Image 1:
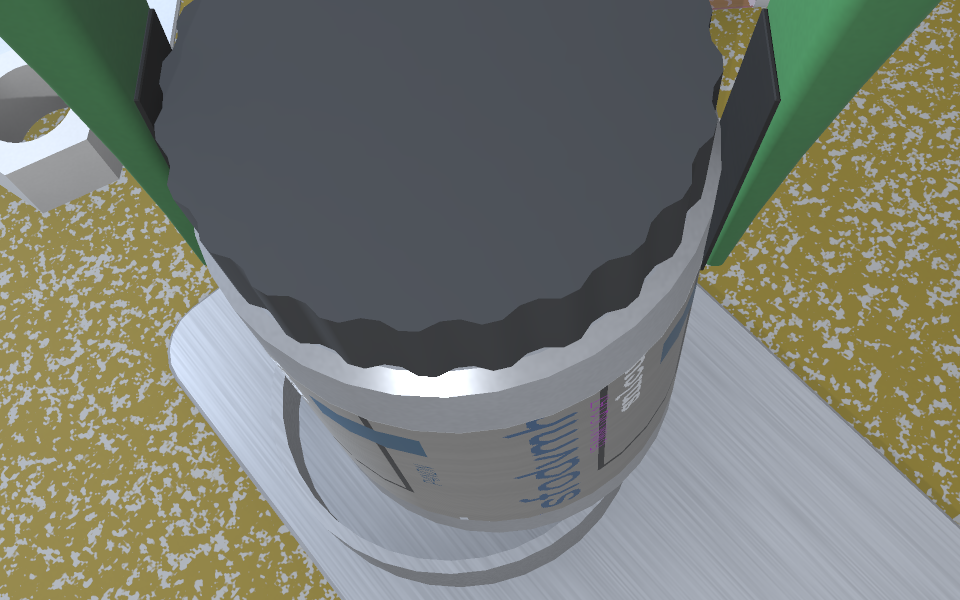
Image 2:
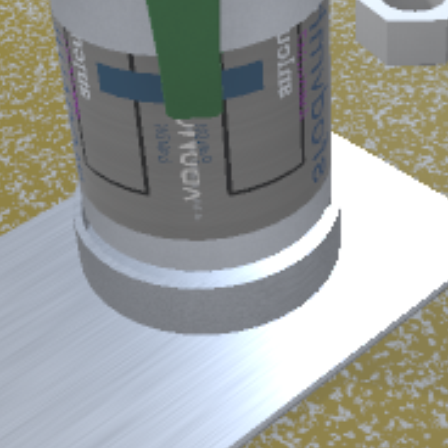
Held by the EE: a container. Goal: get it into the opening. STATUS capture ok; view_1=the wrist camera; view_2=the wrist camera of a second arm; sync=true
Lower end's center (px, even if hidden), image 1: (498, 361)
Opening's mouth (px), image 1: (453, 383)
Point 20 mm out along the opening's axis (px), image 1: (438, 343)
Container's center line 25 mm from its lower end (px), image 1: (485, 303)
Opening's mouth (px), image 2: (205, 192)
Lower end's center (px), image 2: (206, 189)
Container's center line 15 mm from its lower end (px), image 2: (202, 139)
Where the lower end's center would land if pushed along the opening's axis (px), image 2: (209, 215)
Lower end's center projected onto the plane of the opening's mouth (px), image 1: (502, 377)

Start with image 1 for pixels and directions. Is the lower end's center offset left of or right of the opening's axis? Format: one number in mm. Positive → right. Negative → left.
8.9

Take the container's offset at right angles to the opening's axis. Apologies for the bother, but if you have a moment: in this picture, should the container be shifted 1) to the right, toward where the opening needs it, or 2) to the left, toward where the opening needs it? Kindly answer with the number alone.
2

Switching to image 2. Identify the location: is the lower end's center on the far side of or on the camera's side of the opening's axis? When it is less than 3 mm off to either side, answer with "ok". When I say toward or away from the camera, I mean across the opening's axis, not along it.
Camera's side

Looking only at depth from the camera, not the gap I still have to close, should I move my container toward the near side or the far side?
Toward the far side.
